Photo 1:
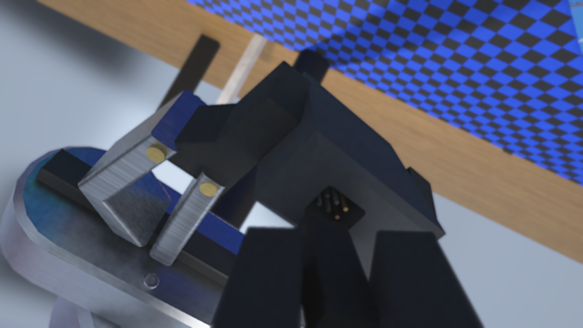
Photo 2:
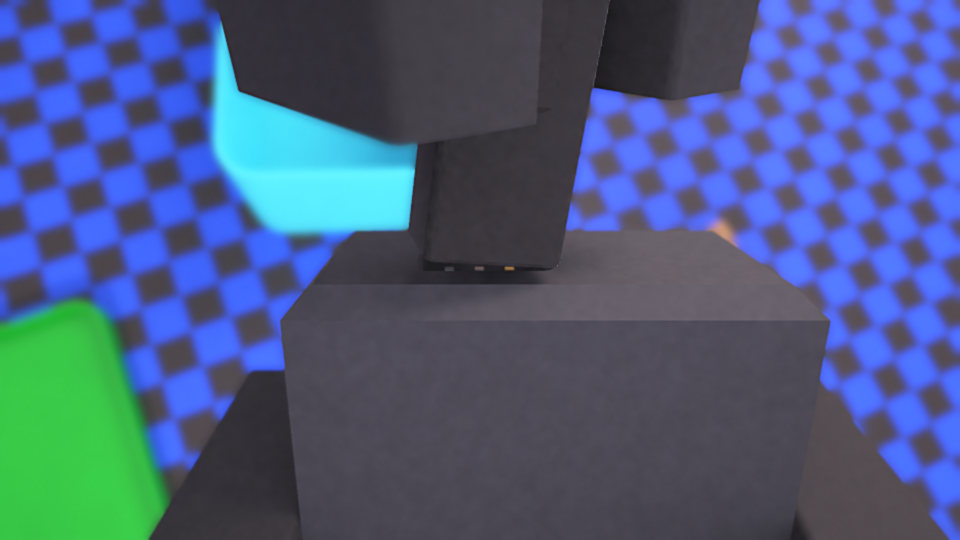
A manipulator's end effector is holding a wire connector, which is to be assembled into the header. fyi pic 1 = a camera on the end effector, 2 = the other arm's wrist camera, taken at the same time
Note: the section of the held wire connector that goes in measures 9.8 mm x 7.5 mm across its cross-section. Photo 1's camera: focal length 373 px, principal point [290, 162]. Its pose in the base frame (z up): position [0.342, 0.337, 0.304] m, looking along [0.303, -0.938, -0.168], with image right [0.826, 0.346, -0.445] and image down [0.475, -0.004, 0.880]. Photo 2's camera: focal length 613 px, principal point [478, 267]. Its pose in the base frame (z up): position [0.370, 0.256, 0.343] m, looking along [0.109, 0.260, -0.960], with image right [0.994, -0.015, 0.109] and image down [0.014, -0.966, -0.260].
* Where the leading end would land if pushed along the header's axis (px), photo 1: [317, 226]
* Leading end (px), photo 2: [480, 249]
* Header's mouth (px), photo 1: [334, 212]
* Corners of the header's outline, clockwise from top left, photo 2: [423, 241], [544, 241], [555, 271], [413, 271]
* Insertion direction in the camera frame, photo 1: [-0.01, -0.45, 0.89]
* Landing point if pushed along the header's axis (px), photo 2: [480, 274]
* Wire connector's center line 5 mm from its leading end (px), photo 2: [490, 181]
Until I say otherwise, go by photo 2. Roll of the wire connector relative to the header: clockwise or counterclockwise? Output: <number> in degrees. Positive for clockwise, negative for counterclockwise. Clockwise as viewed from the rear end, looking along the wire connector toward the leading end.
-15
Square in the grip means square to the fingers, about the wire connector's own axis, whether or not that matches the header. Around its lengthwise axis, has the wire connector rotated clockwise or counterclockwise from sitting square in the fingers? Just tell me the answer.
Clockwise
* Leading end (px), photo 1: [318, 232]
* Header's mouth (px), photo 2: [484, 255]
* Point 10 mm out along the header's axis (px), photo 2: [484, 128]
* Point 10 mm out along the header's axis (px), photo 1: [341, 244]
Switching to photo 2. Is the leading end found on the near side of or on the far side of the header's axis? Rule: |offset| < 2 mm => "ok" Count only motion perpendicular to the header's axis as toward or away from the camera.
Near side
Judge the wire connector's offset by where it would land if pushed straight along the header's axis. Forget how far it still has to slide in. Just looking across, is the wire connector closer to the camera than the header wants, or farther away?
closer
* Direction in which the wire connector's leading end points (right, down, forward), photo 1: [-0.13, -0.52, 0.85]
